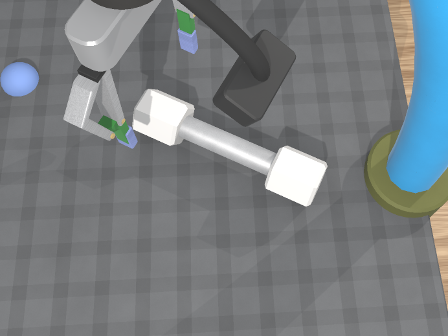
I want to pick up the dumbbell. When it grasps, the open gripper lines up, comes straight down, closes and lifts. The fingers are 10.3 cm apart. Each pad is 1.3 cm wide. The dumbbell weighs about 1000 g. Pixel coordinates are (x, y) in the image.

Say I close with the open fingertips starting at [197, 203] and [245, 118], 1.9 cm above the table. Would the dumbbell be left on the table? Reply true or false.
false
